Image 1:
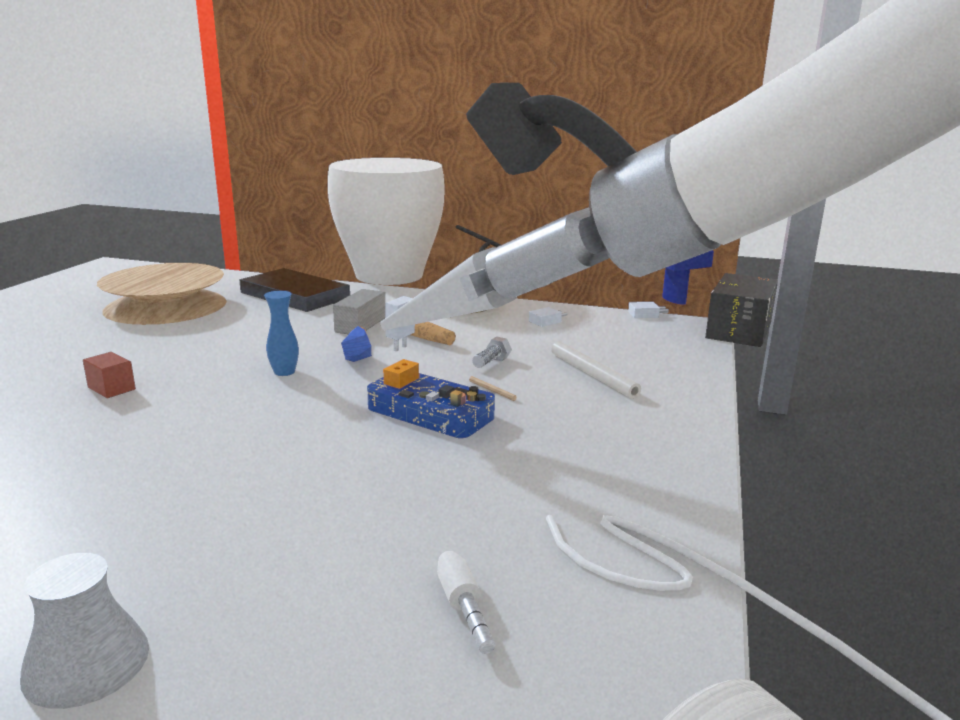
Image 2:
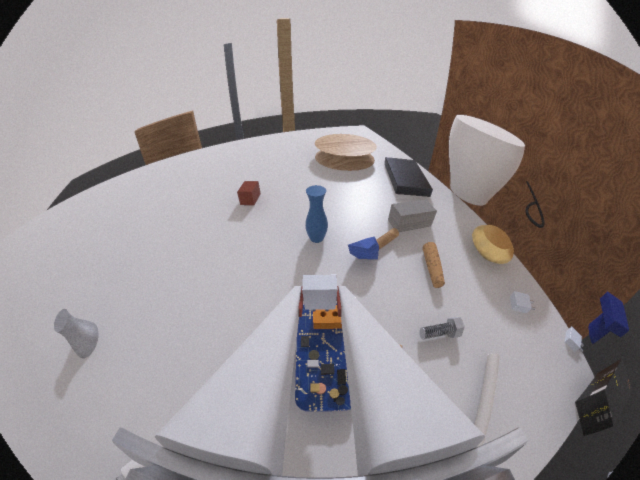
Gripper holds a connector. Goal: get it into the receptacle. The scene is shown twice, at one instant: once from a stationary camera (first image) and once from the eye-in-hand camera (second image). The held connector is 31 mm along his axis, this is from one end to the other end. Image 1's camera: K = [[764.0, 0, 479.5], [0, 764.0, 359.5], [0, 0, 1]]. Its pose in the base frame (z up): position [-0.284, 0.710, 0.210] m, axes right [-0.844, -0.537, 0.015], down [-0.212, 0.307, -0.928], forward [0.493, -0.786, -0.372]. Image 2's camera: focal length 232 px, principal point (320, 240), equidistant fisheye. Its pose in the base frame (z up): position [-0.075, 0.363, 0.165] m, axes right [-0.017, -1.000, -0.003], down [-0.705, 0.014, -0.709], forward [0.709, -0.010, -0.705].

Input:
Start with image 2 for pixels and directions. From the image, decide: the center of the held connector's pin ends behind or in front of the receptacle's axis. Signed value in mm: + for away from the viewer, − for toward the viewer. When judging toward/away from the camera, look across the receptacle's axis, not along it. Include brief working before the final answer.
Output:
Image 2: leading end at (320, 309), receptacle at (329, 313)
Image 1: leading end at (400, 348), receptacle at (401, 366)
Let g be the gap along the axis, d the offset away from image 2's camera, and s the offset to the right in image 2
s ≈ -5.7 mm
In image 2 it looks 2.4 mm out along the axis: 0.45 g + 0.89 d + 0.04 s = 2.4
In image 1 it looks 10.9 mm out along the axis: 0.93 g + 0.25 d + 0.28 s = 10.9
Solving: g = 14.6 mm, d = -4.4 mm
Answer: -4.4
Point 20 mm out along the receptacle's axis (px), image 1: (400, 336)
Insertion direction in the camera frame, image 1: [-0.02, 0.93, 0.37]
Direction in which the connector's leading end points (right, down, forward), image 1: [-0.05, 0.92, 0.40]
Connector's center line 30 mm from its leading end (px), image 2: (319, 283)
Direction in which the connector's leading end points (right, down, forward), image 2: [0.01, 0.68, 0.73]
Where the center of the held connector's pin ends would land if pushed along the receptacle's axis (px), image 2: (320, 319)
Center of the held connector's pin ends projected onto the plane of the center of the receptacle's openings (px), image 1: (400, 370)

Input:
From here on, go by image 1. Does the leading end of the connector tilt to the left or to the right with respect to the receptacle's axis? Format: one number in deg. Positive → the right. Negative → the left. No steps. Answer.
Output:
-2
